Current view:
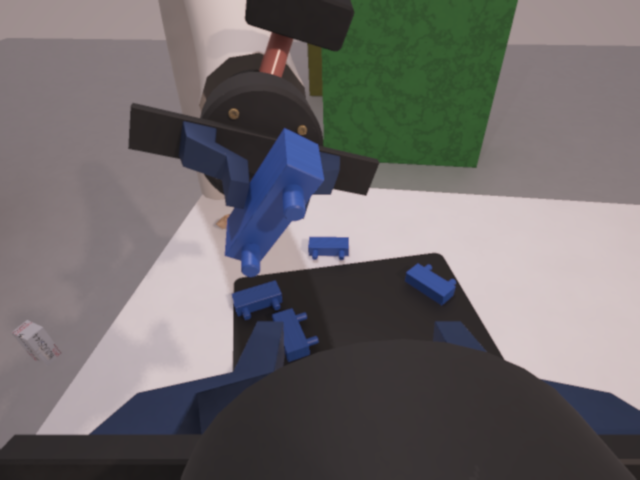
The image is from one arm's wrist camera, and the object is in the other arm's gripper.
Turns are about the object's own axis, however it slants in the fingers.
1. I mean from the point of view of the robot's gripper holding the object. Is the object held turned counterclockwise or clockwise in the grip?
counterclockwise
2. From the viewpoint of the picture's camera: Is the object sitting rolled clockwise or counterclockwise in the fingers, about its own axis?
clockwise
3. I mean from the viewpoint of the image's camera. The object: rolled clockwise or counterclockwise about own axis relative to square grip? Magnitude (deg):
14° clockwise
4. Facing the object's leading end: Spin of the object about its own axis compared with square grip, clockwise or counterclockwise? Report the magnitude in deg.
14° clockwise
